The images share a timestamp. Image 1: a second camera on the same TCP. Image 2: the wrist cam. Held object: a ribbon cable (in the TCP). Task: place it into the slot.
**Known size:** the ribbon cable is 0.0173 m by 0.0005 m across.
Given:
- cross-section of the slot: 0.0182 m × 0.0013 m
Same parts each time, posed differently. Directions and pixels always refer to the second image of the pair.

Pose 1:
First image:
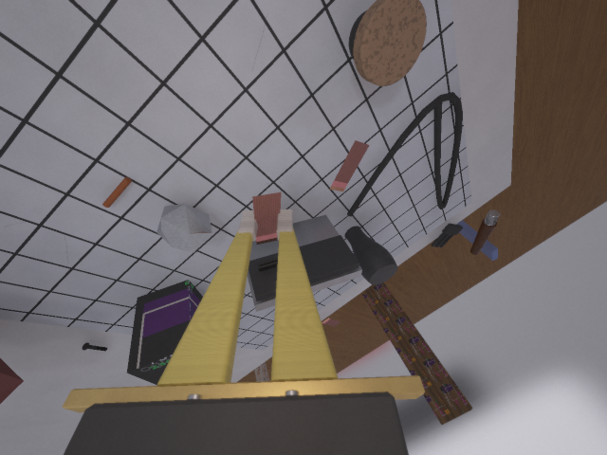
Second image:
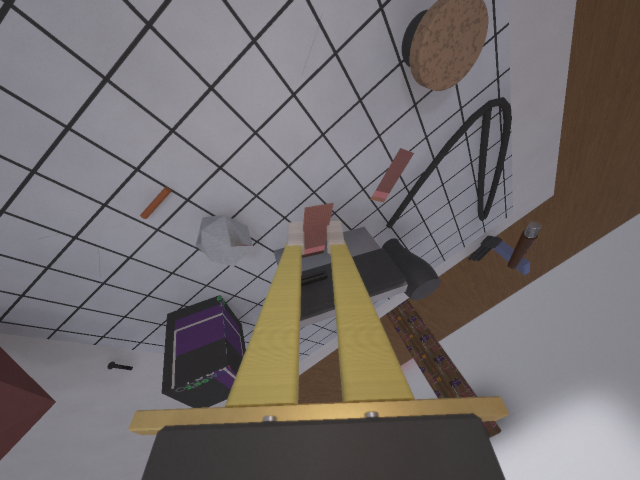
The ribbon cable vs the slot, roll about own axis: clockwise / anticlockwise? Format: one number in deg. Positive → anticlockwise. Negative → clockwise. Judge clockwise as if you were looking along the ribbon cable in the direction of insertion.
-1
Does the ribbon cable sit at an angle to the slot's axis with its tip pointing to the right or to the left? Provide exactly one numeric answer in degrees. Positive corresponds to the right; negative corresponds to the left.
-6
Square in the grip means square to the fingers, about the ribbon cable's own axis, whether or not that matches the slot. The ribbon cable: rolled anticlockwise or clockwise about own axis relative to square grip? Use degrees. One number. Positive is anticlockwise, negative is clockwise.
17
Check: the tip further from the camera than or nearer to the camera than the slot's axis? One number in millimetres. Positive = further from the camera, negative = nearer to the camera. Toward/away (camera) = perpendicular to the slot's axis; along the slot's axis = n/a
0
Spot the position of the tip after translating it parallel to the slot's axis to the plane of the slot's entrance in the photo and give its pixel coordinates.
(313, 276)
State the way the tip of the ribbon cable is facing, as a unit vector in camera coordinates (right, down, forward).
[-0.11, 0.60, 0.79]
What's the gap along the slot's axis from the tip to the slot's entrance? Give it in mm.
25 mm

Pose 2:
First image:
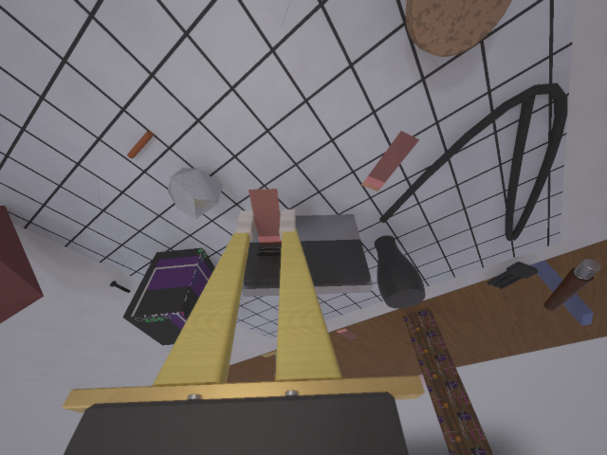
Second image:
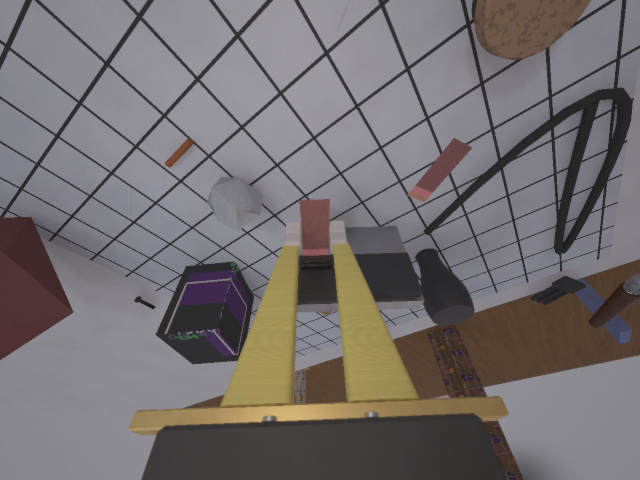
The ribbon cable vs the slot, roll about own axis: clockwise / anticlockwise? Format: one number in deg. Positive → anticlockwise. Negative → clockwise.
0
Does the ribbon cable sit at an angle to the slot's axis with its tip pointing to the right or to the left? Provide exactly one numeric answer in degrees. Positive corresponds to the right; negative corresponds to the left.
0
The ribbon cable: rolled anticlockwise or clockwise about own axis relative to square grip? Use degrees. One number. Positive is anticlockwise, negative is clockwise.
0
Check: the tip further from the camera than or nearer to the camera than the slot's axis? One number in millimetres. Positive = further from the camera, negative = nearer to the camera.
0
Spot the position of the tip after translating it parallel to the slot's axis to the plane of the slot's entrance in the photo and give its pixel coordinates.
(316, 262)
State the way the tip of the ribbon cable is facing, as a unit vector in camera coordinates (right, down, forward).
[0.01, 0.71, 0.70]
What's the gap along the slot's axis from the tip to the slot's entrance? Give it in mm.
4 mm

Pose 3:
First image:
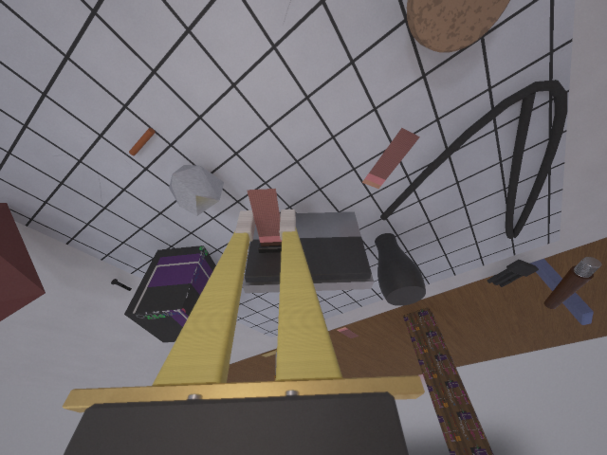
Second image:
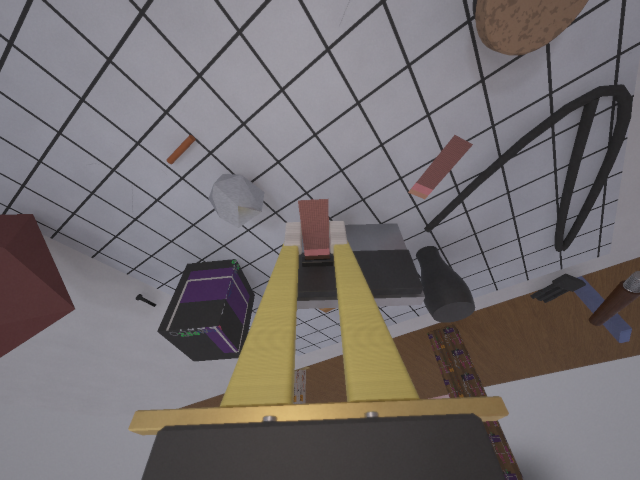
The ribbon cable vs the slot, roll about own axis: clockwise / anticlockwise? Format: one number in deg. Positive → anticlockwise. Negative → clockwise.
0
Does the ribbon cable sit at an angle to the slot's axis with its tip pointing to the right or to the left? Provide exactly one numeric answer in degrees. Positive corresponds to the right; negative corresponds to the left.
2
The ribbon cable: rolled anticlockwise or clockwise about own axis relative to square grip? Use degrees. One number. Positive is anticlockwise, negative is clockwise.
0
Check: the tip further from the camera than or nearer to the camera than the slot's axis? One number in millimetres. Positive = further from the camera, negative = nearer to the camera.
-2
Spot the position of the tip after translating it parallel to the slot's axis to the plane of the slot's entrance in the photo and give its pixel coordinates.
(317, 261)
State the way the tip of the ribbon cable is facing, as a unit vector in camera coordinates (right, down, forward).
[0.04, 0.71, 0.70]
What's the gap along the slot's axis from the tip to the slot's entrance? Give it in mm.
3 mm
